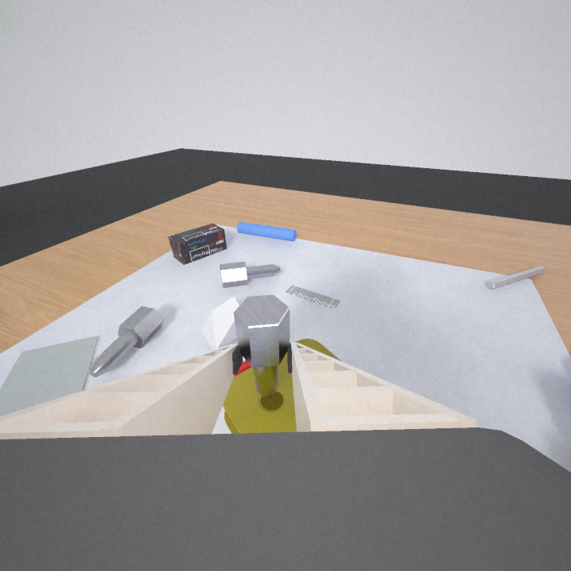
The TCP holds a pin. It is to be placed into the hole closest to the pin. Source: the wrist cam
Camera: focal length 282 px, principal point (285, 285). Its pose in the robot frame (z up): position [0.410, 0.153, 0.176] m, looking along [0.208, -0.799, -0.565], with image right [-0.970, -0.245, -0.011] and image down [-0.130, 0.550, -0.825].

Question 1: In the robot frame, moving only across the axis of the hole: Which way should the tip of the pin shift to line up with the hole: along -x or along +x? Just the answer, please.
-x

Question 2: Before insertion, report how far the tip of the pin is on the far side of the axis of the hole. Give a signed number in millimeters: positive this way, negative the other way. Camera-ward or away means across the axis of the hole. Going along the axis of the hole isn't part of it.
1.2

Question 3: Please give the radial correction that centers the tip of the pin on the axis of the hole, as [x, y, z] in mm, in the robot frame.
[-2.6, 0.3, 0.0]

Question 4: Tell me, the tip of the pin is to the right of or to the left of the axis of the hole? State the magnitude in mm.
left, 2.4 mm

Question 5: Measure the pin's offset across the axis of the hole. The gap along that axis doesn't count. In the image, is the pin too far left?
Yes

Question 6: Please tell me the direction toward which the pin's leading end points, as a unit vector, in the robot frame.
[0.01, 0.00, -1.00]

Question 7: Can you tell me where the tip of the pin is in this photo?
(267, 393)

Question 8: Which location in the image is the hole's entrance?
(271, 398)

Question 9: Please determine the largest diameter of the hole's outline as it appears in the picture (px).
23 px

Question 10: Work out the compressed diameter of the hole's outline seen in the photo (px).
20 px

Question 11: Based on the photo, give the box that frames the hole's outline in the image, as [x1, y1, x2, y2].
[260, 389, 283, 409]

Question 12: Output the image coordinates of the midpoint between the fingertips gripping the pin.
(264, 352)

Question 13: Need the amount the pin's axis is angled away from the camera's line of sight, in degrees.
35 degrees

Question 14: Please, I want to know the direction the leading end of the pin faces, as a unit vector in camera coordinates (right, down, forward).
[0.01, 0.82, 0.57]

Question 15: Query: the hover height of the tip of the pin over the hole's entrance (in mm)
3.7 mm

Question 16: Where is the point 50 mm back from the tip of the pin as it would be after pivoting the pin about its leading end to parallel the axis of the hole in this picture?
(262, 332)
